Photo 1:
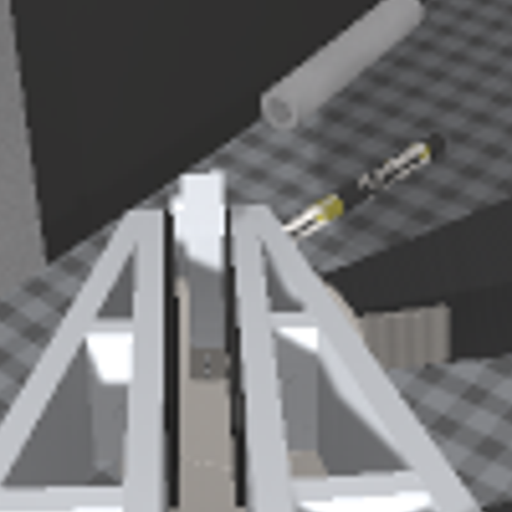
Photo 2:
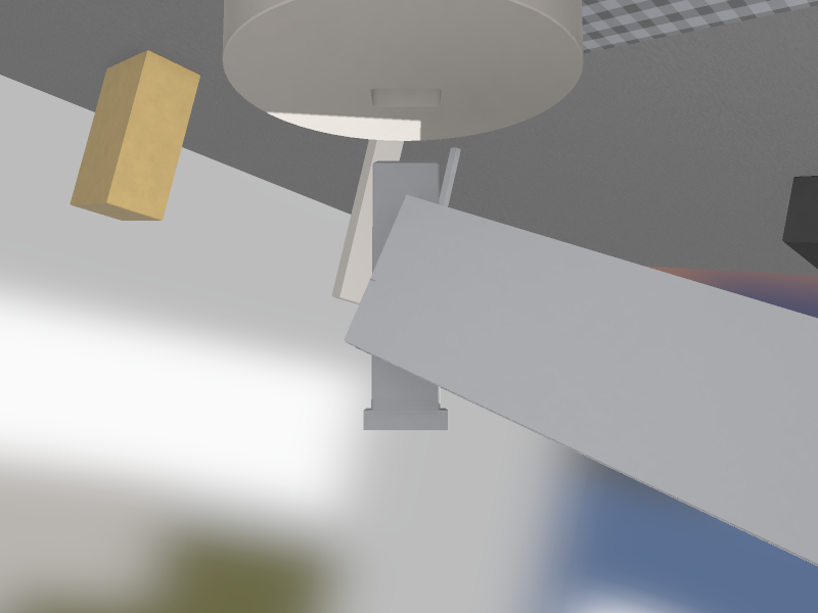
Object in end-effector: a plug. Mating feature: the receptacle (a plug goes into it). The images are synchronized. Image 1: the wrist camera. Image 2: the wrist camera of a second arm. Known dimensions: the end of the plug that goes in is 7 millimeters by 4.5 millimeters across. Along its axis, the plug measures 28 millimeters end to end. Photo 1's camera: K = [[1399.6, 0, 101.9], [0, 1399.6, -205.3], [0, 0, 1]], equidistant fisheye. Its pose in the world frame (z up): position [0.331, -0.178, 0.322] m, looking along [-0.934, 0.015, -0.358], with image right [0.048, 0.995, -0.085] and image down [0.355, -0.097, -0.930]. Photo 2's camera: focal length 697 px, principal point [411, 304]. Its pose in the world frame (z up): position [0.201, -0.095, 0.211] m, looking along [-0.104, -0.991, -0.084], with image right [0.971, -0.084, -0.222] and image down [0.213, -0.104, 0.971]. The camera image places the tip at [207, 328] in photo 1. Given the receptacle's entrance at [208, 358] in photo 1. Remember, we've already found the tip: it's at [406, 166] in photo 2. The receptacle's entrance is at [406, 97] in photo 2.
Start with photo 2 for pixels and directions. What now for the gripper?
It's lined up and straight, so slide it straight in.
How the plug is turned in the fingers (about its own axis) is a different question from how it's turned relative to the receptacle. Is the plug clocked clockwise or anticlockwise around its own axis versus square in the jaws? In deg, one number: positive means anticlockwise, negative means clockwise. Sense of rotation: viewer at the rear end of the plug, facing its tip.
0
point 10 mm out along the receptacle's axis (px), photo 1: [206, 318]
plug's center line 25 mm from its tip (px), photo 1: [203, 214]
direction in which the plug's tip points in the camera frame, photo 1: [0.07, 0.83, 0.56]
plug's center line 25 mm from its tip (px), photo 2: [405, 399]
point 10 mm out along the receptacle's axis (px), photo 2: [406, 187]
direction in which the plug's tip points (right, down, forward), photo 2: [0.00, -0.99, 0.10]
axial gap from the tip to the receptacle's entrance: 8 mm
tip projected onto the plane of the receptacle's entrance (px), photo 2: [406, 97]
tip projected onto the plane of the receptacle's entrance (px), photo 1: [208, 358]
